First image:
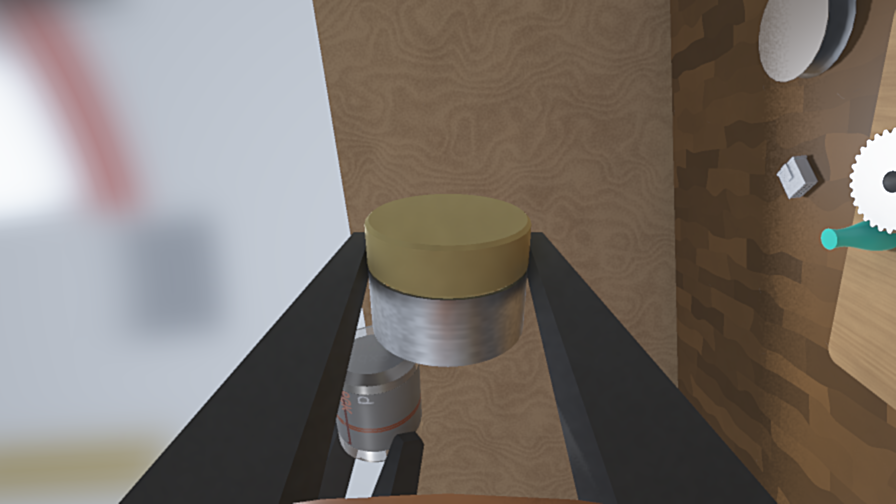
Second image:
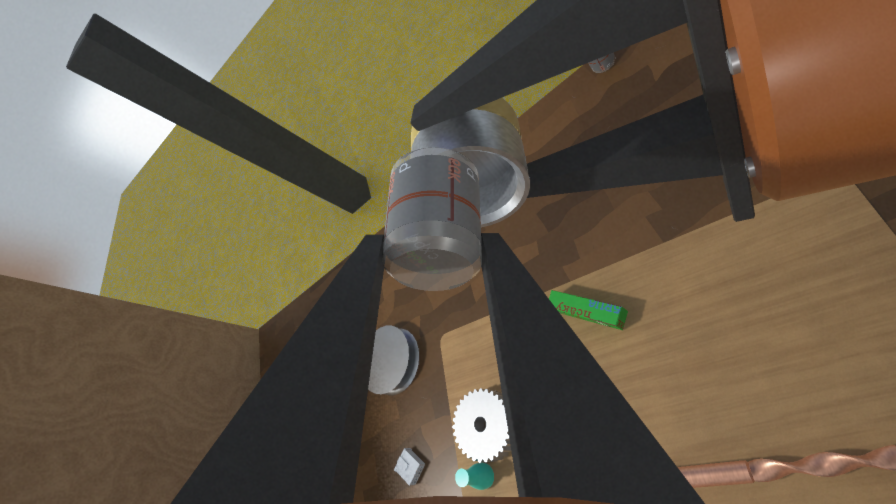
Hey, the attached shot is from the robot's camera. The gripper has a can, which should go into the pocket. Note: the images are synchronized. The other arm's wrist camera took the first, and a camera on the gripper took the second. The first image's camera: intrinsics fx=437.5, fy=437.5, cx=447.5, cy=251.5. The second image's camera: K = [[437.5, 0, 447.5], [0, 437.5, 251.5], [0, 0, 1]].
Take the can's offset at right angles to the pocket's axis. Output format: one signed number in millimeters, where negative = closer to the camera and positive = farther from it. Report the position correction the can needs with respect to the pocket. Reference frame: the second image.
16.5
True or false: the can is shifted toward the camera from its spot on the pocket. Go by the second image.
True
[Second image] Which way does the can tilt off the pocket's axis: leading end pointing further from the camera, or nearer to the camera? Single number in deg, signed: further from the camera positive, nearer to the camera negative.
-2
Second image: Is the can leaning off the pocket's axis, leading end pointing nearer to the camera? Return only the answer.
Yes
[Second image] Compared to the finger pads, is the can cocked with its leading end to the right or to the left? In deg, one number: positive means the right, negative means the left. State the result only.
2
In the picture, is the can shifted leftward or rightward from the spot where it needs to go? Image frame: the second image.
It's shifted leftward.
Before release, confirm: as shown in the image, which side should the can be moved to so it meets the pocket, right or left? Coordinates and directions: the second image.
Right
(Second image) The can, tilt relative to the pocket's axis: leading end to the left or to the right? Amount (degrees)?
Right, 2°
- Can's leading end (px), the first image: (372, 347)
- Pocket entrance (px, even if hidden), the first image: (447, 319)
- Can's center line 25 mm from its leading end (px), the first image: (380, 419)
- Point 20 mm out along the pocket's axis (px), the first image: (447, 384)
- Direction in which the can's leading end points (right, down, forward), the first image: [-0.01, -0.89, -0.45]
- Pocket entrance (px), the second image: (469, 192)
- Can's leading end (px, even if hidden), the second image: (435, 174)
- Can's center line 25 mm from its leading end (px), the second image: (432, 253)
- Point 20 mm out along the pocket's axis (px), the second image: (474, 244)
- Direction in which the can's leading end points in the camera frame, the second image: [0.01, -0.84, 0.54]
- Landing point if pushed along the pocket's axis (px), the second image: (434, 153)
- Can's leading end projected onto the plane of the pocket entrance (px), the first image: (370, 320)
